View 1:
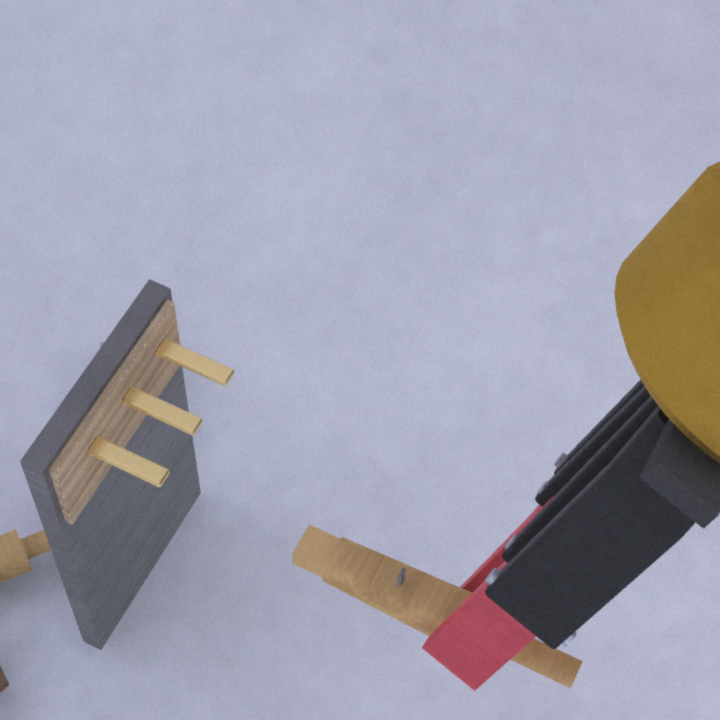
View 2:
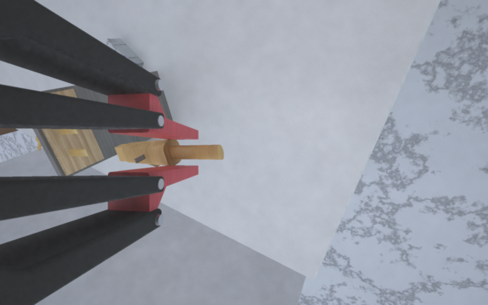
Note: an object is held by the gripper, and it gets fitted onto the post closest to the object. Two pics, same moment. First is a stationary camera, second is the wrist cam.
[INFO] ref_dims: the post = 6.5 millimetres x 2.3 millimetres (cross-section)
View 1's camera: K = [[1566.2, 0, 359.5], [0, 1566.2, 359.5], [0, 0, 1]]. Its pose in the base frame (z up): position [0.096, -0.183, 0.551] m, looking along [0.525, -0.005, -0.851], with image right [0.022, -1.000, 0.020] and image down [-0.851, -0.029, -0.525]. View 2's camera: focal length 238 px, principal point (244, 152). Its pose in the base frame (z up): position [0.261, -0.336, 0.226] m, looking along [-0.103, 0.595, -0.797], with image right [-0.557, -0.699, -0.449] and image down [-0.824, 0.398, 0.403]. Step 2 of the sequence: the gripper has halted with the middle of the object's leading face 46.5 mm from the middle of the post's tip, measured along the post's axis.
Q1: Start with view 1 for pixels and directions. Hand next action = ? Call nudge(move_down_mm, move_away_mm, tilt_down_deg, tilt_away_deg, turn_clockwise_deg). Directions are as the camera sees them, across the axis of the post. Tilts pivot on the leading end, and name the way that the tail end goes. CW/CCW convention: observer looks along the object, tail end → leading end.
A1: nudge(0.1, 0.1, 0, 0, 0)
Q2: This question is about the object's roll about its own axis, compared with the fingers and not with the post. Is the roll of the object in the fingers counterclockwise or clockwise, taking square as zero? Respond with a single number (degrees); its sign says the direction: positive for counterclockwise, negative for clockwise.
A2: 24
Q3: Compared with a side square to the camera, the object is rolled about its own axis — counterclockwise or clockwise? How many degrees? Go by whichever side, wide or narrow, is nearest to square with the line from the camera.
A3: Clockwise, 22°
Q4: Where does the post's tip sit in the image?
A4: (165, 479)
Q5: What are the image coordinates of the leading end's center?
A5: (300, 543)
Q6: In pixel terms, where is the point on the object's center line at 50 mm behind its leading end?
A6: (453, 616)
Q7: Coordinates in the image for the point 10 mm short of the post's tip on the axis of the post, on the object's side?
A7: (193, 492)
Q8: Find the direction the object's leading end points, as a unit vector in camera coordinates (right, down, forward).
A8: [-0.89, -0.39, 0.22]
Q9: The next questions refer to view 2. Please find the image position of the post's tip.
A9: (86, 152)
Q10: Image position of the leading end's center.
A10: (121, 152)
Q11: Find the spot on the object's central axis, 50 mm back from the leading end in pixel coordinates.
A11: (170, 152)
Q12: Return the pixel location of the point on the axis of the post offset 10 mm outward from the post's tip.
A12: (93, 152)
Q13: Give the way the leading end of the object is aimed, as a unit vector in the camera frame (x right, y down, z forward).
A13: [-0.87, 0.00, 0.49]
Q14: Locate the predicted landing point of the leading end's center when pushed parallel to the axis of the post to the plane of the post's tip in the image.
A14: (86, 152)
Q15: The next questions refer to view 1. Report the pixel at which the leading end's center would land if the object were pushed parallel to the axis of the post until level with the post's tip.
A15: (165, 478)
